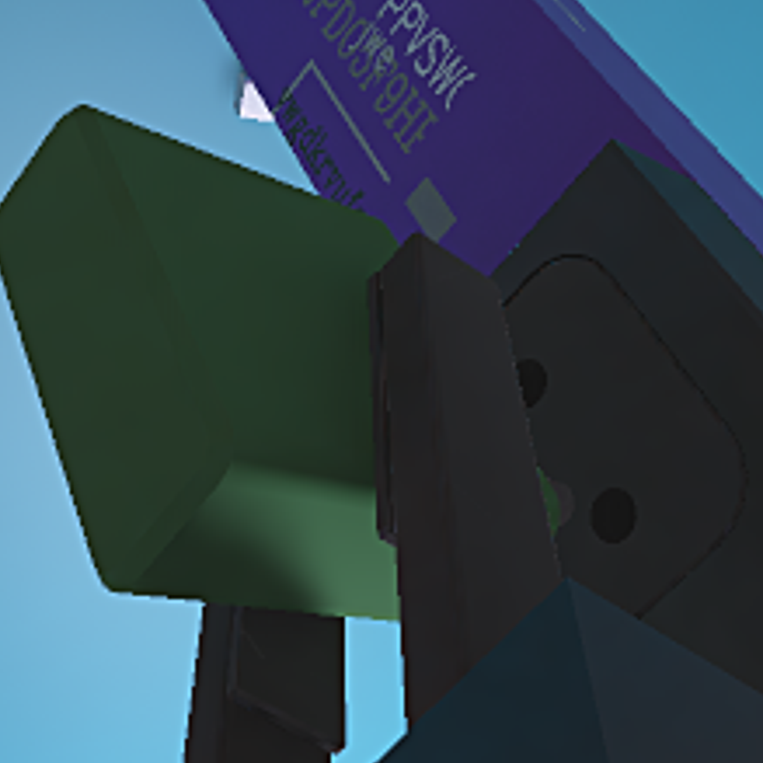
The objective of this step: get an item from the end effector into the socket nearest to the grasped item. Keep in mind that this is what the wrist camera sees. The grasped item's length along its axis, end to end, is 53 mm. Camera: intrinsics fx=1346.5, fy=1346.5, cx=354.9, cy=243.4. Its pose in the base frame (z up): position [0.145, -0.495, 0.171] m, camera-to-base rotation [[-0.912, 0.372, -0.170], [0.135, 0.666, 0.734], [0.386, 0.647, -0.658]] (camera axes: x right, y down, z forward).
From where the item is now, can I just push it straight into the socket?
Yes. It's lined up and straight, so guide it straight in.
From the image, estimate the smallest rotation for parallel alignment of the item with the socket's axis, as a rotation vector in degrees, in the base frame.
[0, 0, 0]
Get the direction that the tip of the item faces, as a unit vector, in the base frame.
[-0.66, 0.75, 0.00]
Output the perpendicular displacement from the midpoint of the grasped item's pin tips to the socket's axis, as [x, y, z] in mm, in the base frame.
[-0.1, 0.0, 0.0]
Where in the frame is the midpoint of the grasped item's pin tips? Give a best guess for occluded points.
x=514, y=433
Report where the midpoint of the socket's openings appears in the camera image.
x=567, y=446
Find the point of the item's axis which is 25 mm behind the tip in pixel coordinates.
x=342, y=388
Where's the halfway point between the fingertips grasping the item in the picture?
x=355, y=369
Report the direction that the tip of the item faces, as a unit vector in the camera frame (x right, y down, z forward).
[0.70, 0.26, 0.66]
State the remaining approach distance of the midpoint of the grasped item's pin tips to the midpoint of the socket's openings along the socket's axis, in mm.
9.2 mm
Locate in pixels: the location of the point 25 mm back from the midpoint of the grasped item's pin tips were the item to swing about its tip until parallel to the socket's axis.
x=341, y=389
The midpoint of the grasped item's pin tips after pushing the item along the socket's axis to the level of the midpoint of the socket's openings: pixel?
x=567, y=447
